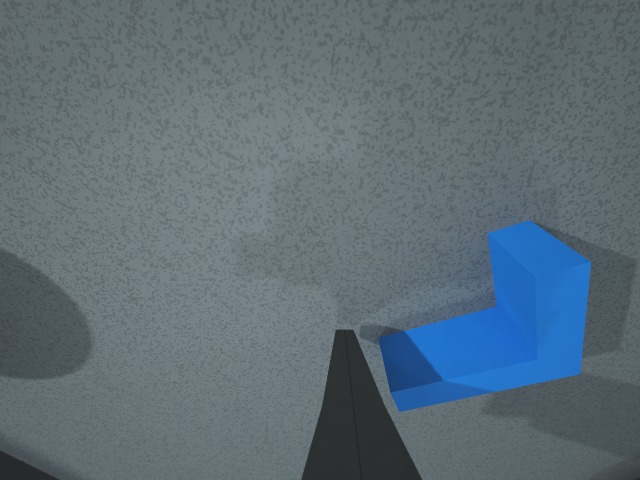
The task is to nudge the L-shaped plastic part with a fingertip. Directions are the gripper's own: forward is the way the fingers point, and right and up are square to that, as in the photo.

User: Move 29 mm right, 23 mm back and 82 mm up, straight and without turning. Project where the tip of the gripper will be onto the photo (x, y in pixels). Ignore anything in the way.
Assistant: (471, 185)

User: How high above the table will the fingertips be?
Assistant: 31 mm

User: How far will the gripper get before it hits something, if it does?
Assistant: All the way

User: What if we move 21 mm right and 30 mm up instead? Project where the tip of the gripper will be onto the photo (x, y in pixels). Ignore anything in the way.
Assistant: (394, 284)

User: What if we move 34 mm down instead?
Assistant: (342, 378)
